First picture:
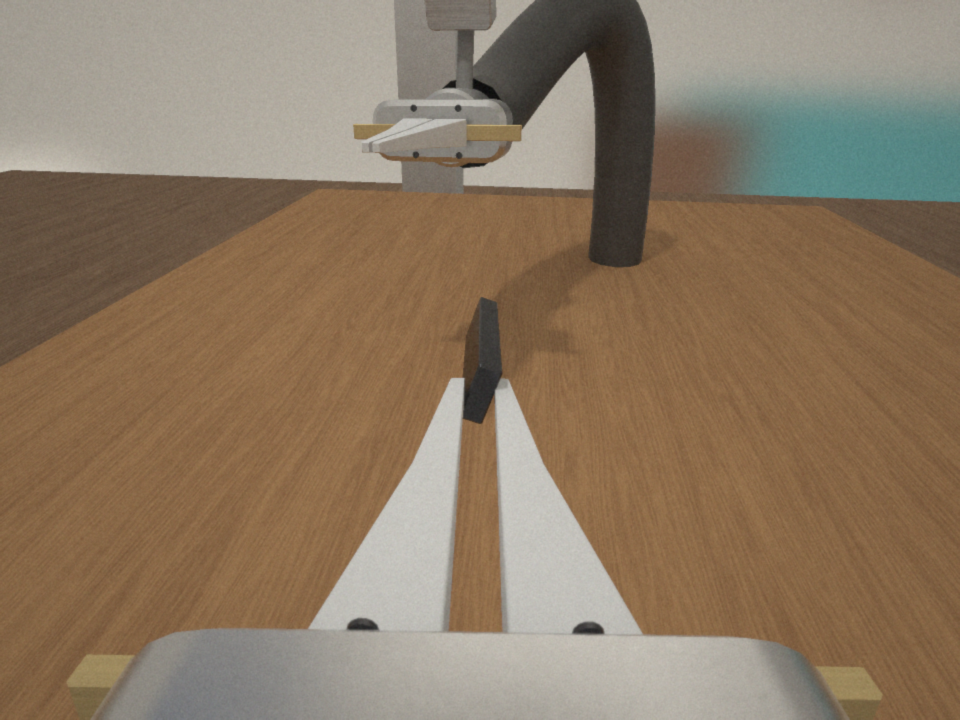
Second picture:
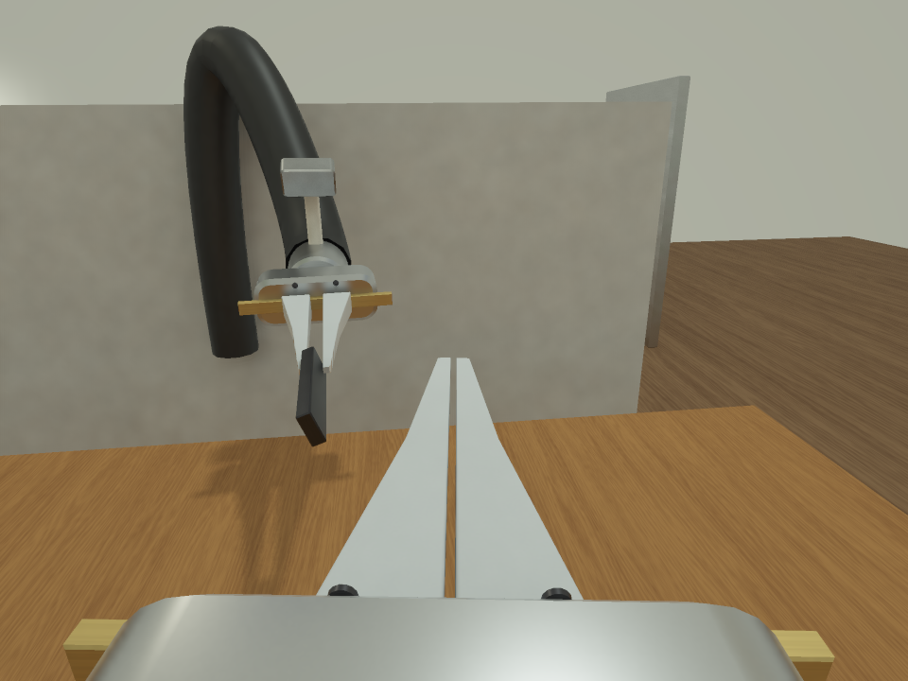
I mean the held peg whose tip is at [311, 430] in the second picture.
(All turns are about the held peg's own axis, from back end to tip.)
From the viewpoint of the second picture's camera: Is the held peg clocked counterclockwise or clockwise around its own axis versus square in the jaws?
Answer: Counterclockwise

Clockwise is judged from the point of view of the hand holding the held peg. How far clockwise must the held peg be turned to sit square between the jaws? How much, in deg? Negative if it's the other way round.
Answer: -18.7

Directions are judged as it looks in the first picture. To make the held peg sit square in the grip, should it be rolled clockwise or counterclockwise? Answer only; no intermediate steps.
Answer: Counterclockwise

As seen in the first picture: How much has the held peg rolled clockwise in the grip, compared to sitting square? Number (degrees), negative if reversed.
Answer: 18.7
